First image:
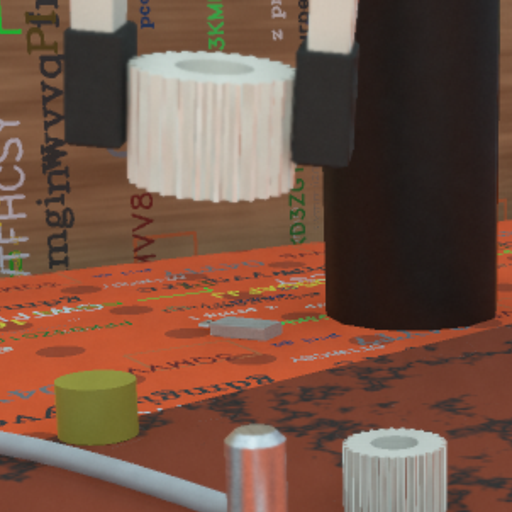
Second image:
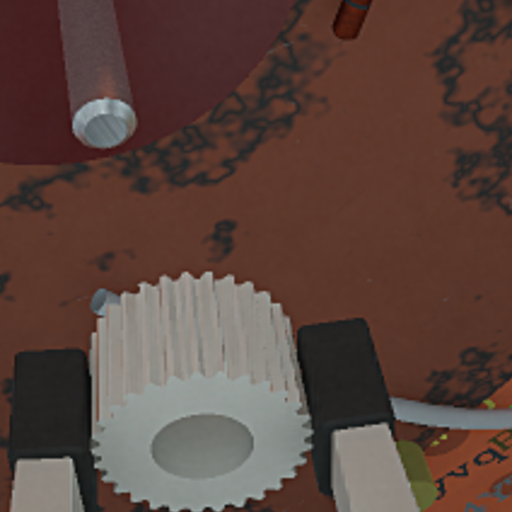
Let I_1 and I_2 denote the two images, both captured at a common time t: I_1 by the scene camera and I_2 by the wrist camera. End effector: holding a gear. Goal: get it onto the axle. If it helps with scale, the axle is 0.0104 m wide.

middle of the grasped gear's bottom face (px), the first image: (211, 180)
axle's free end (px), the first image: (254, 430)
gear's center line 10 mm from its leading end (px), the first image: (213, 120)
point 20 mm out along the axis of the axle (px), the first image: (250, 314)
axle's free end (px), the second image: (105, 130)
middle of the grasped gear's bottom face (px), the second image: (191, 347)
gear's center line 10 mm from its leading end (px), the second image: (197, 398)
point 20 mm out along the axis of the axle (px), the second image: (119, 214)
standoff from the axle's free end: 41 mm
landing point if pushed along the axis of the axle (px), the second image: (150, 158)
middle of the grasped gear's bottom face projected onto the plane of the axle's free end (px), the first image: (221, 418)
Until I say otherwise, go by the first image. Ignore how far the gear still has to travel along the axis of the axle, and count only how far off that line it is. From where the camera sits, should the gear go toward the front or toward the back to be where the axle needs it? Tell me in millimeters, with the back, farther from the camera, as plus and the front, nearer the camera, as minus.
-8 mm
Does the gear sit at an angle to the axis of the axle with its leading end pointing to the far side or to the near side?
far side
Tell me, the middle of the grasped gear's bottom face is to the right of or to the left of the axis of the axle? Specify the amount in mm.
6 mm left
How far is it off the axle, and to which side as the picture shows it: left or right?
6 mm to the left
